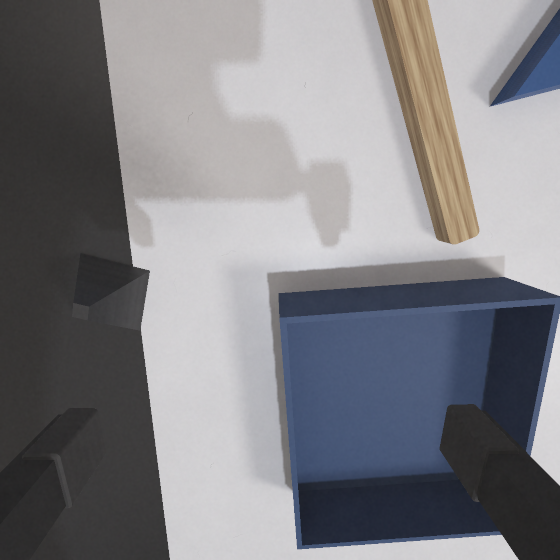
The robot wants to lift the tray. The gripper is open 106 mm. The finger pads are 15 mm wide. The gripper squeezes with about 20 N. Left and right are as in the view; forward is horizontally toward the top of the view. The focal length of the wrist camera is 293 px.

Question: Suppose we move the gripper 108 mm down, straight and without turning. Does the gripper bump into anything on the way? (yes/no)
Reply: yes

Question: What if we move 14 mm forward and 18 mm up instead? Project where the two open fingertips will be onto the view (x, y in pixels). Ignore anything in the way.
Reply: [50, 441] and [488, 436]

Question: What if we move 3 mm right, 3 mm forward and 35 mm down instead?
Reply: [156, 362] and [405, 360]

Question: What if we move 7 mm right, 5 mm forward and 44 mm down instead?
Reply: [172, 347] and [406, 346]

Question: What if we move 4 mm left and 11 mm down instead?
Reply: [108, 407] and [414, 404]
